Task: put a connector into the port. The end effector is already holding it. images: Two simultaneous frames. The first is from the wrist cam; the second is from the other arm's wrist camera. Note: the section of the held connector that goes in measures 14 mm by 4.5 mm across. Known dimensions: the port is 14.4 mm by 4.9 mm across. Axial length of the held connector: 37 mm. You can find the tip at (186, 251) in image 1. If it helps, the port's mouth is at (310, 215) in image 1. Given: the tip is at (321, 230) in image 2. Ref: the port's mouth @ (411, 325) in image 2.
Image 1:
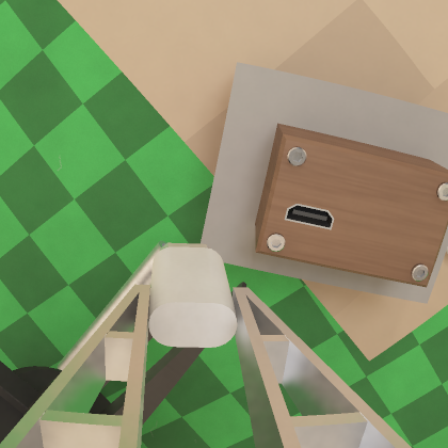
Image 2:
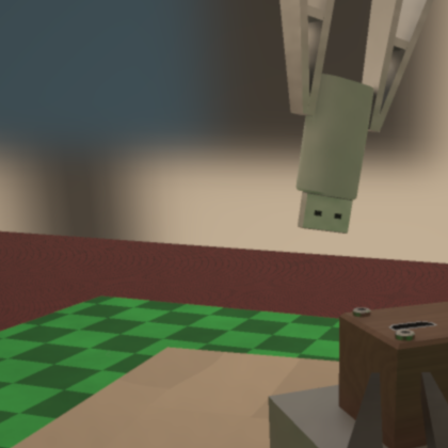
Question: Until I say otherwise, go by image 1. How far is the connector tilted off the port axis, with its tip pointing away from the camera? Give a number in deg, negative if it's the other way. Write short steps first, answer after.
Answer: Tip at (186, 251)
30 mm back along its center line: (191, 308)
If it were straight, that would be at (166, 303)
The difference has a component of 5.1 px away from the camera
At about 4.45 px/mm, that's 5.1 / 4.45 = 1.1 mm
Its back end leans asin(1.1 / 30) = 2° that way, so its tip points toward the camera
Answer: -2
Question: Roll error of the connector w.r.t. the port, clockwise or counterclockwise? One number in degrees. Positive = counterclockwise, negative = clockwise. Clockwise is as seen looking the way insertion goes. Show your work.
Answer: Across its tip, its midline runs from (159, 250) to (214, 252)
Matched to the port, that would run from (159, 246) to (213, 255)
So it's rolled about 8° counterclockwise
Answer: 8
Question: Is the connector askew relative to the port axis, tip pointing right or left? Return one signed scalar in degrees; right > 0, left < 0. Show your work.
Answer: Tip at (186, 251)
30 mm back along its center line: (191, 308)
If it were straight, that would be at (166, 303)
The difference has a component of 24.2 px right
At about 4.96 px/mm, that's 24.2 / 4.96 = 4.9 mm
Its back end leans asin(4.9 / 30) = 9° that way, so its tip points left
Answer: -9
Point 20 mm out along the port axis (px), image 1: (318, 236)
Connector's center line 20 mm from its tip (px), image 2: (332, 151)
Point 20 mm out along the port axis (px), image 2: (414, 261)
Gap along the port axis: 32.0 mm
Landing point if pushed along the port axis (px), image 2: (321, 345)
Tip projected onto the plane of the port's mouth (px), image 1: (199, 215)
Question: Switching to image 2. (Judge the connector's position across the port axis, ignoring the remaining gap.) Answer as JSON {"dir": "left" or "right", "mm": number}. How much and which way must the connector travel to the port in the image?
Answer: {"dir": "right", "mm": 26.5}
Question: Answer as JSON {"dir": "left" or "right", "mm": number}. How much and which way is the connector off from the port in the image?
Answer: {"dir": "left", "mm": 26.5}
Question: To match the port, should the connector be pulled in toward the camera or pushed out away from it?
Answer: Pushed out
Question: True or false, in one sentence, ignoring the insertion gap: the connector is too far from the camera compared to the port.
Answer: False, it is not too far from the camera.
